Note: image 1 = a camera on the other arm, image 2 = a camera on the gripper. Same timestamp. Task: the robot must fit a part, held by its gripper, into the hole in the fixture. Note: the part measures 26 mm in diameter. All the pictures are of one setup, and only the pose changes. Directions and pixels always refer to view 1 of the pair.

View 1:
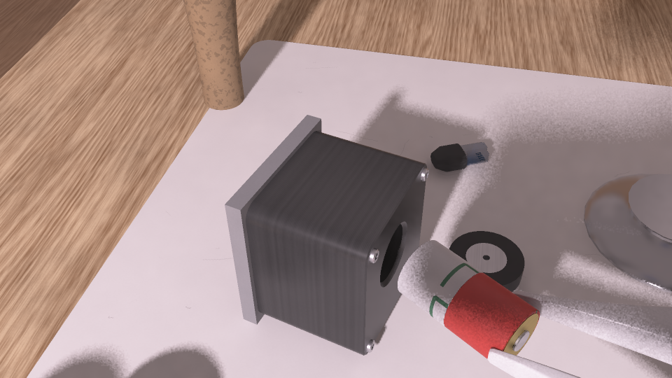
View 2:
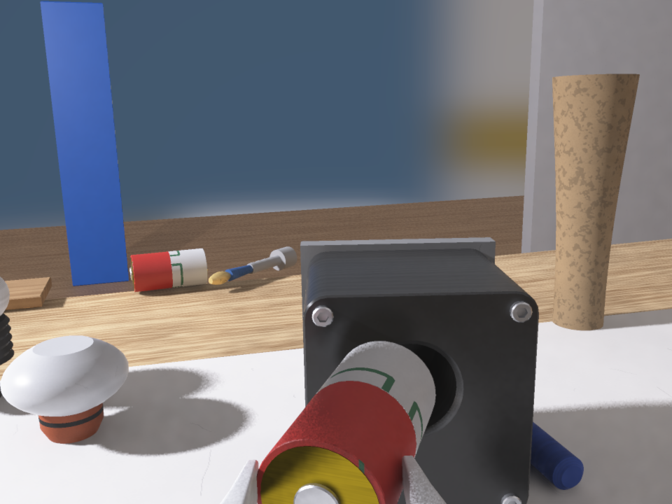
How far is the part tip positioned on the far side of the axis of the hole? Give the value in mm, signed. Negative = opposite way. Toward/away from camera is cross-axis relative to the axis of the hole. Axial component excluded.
-11

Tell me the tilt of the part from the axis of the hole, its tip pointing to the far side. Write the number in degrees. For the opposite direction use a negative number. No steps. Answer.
13

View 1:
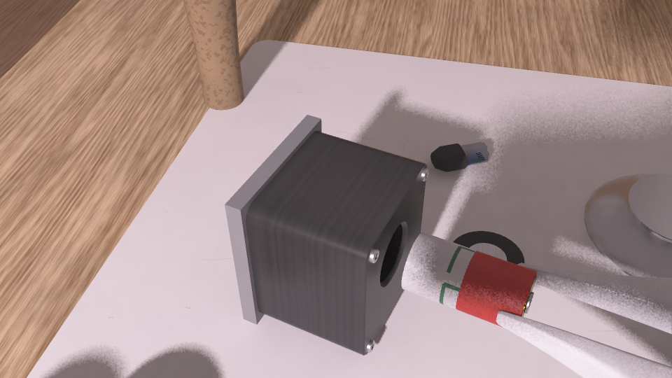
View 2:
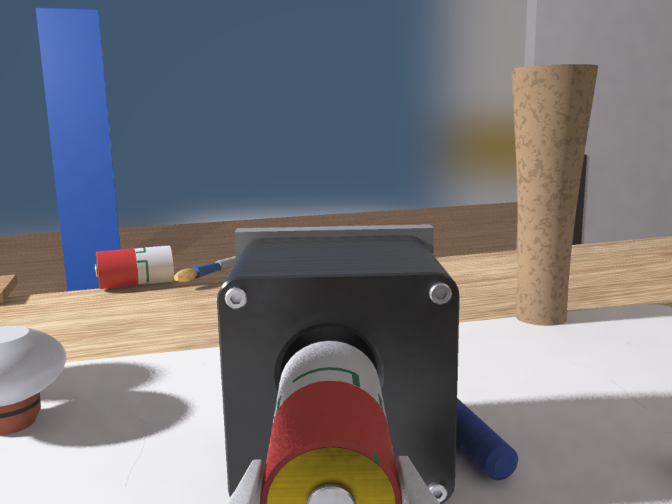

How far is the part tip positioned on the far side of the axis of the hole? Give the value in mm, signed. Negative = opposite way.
0

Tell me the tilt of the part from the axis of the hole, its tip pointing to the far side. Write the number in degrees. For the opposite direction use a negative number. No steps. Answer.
0

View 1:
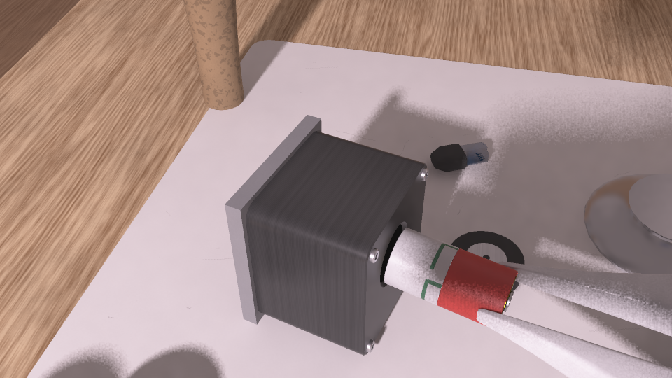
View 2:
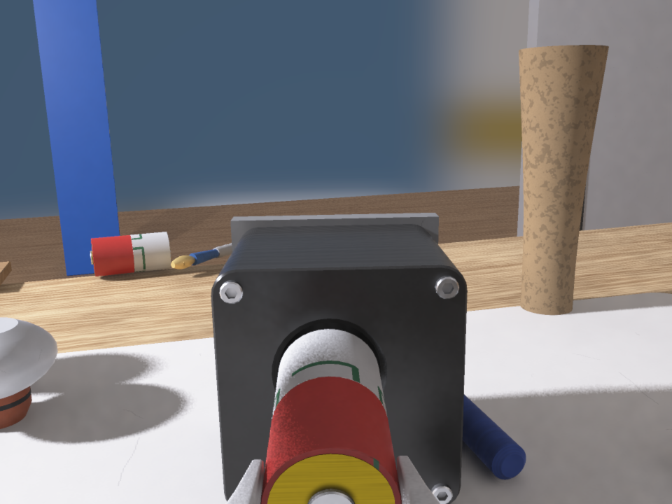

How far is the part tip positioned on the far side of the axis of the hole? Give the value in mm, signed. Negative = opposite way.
0

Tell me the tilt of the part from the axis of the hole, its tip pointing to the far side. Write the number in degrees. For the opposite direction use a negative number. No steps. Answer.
-3

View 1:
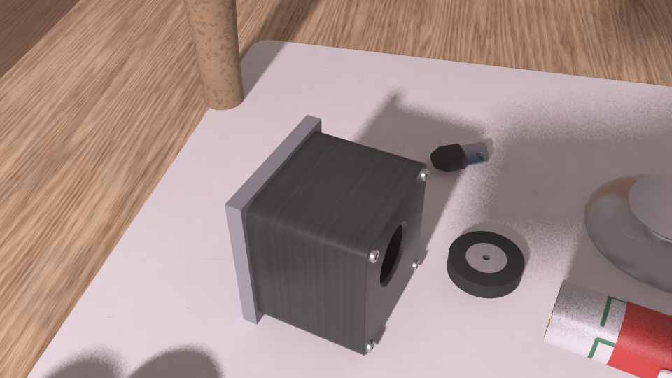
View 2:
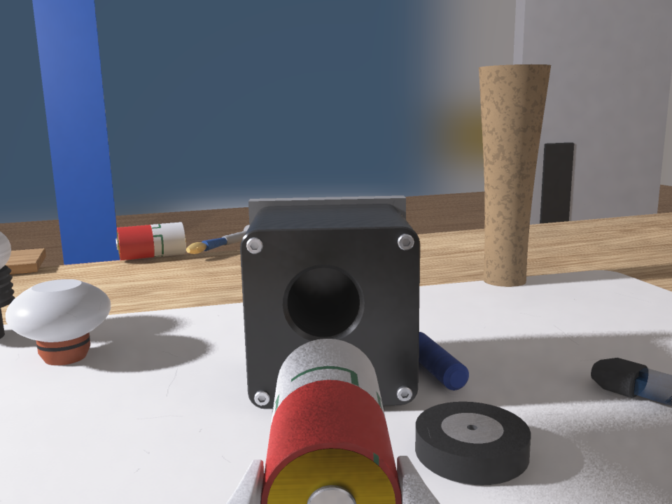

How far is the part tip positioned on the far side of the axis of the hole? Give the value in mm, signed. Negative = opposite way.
0

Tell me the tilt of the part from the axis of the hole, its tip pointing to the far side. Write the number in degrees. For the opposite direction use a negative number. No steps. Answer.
0

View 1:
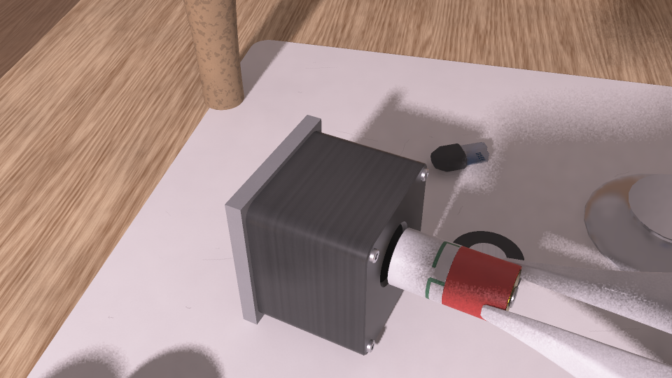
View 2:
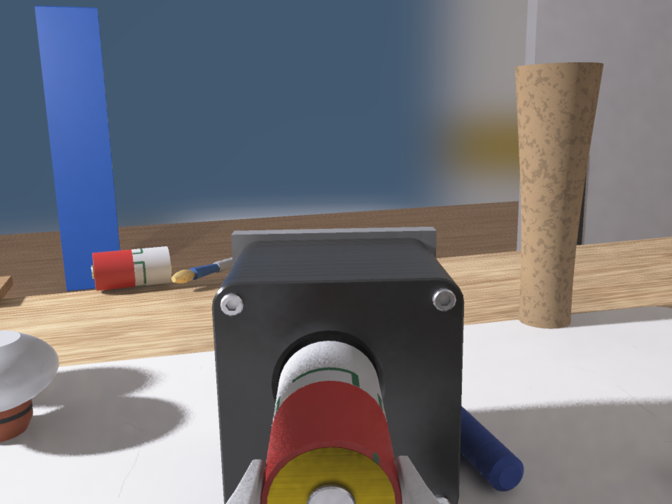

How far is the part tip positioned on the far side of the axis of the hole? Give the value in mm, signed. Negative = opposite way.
0

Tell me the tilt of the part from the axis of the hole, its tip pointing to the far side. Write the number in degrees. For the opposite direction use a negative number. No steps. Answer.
0
